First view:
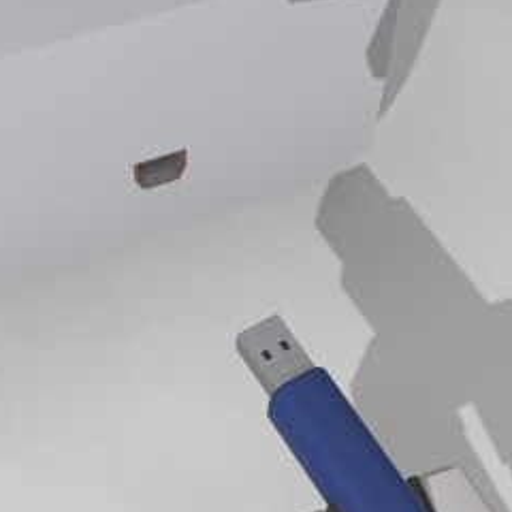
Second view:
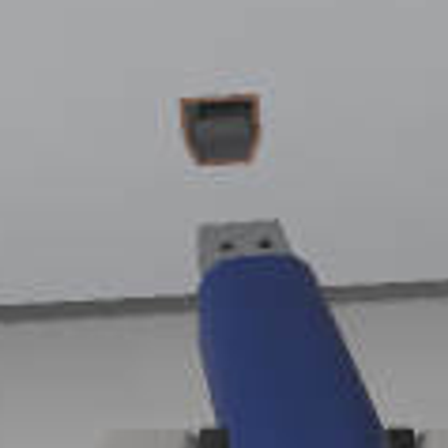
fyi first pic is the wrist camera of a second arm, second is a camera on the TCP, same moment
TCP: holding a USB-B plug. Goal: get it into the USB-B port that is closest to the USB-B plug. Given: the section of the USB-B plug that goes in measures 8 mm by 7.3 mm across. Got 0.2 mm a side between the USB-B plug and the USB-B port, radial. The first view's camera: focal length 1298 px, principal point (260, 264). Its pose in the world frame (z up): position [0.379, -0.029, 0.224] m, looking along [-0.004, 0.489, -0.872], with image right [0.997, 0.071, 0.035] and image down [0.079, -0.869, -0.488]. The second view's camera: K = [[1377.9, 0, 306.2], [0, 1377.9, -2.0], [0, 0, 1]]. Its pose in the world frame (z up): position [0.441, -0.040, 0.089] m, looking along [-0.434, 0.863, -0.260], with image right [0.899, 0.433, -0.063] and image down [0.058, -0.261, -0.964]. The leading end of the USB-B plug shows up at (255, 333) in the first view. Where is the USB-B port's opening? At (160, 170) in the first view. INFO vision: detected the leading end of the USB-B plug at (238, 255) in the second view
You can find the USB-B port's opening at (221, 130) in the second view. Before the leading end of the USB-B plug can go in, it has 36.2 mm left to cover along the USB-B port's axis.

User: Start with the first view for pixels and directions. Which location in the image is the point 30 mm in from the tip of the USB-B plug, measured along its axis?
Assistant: (357, 479)
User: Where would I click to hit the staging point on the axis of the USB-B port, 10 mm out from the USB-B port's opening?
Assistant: (179, 215)
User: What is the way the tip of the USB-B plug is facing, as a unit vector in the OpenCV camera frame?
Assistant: [-0.54, -0.75, 0.39]
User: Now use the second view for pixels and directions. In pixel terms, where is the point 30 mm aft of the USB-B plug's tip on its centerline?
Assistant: (293, 419)
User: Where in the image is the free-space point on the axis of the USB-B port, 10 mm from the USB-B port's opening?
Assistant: (216, 160)
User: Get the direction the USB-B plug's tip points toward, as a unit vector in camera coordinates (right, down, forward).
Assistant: [-0.19, -0.25, 0.95]
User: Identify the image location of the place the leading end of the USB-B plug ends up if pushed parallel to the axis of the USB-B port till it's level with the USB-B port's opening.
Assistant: (252, 126)
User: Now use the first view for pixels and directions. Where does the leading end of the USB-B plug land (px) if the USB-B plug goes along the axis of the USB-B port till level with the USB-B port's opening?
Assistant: (180, 163)
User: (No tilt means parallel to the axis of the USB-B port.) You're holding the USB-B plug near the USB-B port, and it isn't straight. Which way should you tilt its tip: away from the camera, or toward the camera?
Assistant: away
